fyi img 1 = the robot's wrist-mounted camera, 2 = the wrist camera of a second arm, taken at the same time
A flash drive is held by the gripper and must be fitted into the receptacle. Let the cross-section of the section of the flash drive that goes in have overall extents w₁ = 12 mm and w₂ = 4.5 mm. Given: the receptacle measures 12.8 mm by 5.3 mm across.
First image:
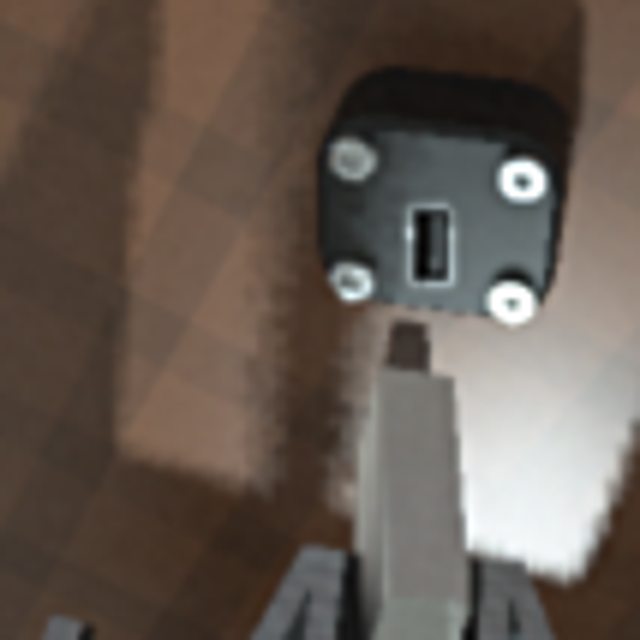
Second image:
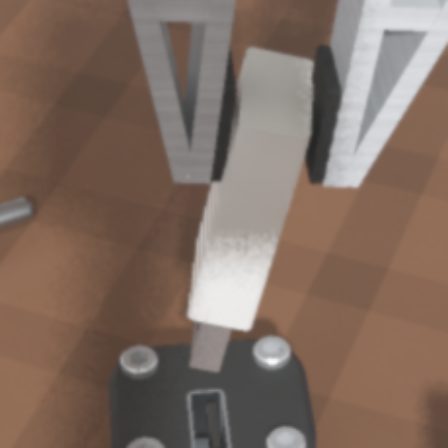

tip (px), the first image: (401, 355)
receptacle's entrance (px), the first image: (430, 246)
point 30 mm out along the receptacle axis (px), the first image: (389, 386)
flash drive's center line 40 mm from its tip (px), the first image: (411, 599)
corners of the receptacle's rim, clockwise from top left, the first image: (412, 205), (451, 210), (447, 286), (409, 281)
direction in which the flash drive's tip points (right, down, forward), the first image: [-0.03, -0.70, 0.71]
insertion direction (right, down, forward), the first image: [0.17, -0.67, 0.72]
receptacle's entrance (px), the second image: (208, 422)
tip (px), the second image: (207, 341)
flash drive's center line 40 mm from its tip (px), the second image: (265, 134)
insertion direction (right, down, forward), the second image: [0.01, 0.65, 0.76]
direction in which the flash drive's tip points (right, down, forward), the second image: [-0.19, 0.63, 0.75]
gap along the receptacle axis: 21.4 mm
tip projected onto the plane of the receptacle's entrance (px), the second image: (209, 431)
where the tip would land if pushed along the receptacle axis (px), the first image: (429, 258)
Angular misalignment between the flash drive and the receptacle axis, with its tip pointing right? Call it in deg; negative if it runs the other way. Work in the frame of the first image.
-11.7
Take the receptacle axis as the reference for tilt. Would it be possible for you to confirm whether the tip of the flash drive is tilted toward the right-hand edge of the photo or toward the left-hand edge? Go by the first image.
It is tilted toward the left-hand edge.
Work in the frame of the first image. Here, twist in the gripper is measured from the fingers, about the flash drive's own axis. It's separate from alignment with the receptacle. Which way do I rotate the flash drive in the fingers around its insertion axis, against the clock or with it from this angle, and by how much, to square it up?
Against the clock, 9.7°
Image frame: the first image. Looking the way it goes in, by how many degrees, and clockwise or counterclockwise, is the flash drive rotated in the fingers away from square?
It's rotated 9.7° clockwise away from square.
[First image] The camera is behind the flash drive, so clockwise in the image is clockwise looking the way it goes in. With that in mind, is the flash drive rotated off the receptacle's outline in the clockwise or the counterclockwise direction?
It's rotated off in the clockwise direction.
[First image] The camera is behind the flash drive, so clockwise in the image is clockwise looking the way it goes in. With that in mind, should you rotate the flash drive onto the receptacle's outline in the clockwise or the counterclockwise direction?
Rotate it in the counterclockwise direction.
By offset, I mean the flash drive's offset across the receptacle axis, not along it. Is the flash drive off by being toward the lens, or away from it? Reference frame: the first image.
Away from the lens, 2.0 mm.
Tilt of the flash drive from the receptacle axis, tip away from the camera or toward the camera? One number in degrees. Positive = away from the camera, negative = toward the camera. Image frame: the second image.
0.4
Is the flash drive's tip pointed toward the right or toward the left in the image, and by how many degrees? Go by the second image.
Toward the left, 11.8°
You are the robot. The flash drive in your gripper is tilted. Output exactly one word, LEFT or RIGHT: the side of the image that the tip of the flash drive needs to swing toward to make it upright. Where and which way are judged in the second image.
RIGHT
